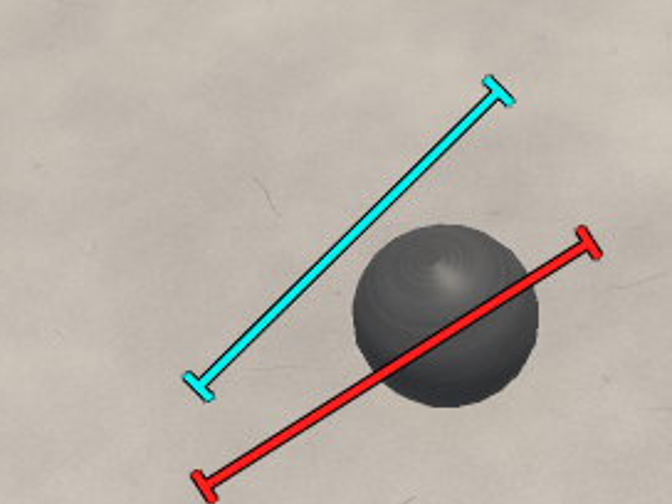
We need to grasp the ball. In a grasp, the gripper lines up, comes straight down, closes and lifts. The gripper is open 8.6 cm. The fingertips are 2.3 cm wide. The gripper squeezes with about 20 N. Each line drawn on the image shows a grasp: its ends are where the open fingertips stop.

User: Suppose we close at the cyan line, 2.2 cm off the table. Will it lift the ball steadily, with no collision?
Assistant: No
